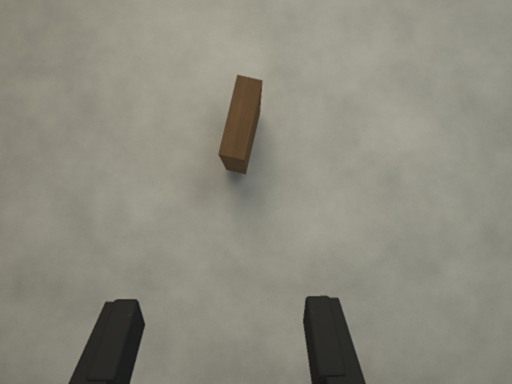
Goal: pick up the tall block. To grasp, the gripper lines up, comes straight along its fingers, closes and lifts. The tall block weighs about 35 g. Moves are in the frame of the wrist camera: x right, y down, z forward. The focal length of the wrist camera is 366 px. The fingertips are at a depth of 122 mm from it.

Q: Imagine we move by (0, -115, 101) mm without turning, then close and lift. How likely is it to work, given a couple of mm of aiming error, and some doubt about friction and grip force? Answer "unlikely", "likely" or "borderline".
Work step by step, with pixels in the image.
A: Open fingertips: (194, 69) and (282, 69)
Their height above the table: 75 mm
Way in: clear.
Between the pads: nothing. They close 3 mm short of it.
Answer: unlikely
